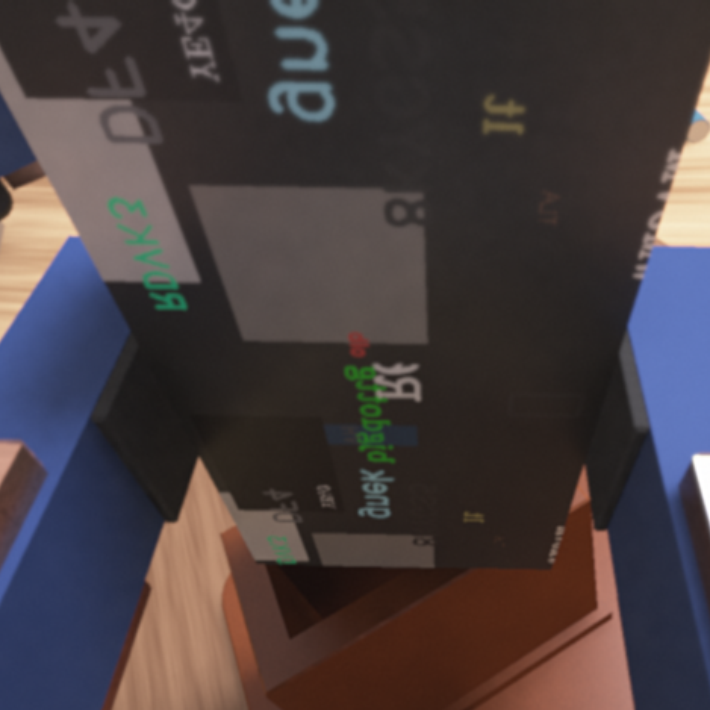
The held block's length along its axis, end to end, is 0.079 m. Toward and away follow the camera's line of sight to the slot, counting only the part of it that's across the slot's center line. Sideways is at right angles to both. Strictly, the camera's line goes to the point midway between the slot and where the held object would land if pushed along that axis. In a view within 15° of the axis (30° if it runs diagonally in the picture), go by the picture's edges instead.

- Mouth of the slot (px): (396, 516)
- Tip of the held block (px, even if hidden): (408, 513)
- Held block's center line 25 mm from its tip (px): (399, 419)
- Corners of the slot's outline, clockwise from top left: (256, 540), (482, 416), (541, 491), (289, 640)
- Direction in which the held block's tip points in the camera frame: [-0.01, 0.65, 0.76]
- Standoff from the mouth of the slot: 4.8 mm
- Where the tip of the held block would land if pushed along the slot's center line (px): (415, 528)
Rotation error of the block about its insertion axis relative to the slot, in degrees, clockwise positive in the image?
+29
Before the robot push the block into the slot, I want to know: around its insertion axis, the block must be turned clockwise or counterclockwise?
Counterclockwise
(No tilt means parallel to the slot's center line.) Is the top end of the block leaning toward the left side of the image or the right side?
Right side
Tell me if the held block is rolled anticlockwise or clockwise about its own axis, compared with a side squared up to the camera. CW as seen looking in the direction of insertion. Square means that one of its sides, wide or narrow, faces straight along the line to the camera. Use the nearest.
Clockwise
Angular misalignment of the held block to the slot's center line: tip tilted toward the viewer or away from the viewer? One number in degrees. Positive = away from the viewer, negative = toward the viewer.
8
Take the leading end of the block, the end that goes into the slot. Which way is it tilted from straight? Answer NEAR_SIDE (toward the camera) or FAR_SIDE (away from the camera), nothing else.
FAR_SIDE
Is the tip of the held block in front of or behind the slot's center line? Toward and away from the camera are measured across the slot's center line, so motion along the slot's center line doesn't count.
In front
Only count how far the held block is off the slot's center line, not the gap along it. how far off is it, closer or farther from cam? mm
closer, 3.7 mm
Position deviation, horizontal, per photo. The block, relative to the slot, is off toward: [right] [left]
Right
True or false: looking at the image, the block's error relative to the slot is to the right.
True
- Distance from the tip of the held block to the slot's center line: 4.2 mm
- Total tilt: 12 degrees
